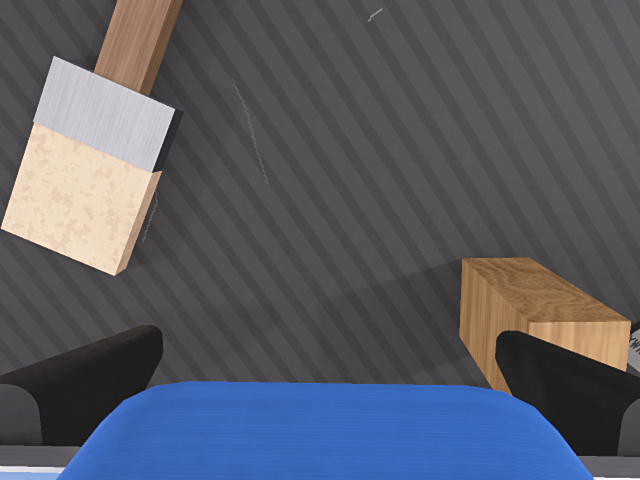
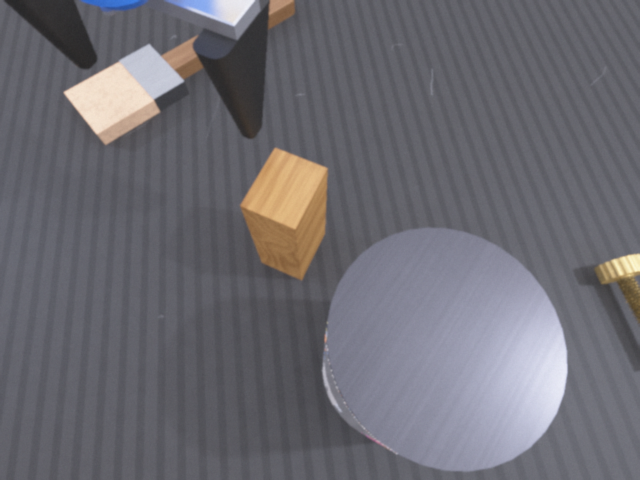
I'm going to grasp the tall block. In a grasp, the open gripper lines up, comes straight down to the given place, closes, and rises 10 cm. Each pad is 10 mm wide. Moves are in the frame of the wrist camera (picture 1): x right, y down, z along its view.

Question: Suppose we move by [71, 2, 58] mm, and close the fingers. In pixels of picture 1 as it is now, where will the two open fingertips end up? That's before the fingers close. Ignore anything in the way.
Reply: [402, 317] and [637, 320]

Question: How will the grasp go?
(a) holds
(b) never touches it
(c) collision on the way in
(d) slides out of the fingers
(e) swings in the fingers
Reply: a

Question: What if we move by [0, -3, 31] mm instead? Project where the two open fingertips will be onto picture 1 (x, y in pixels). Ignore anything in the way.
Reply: [190, 314] and [462, 317]

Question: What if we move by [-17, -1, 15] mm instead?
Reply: [118, 330] and [418, 334]

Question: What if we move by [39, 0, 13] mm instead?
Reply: [312, 334] and [617, 338]
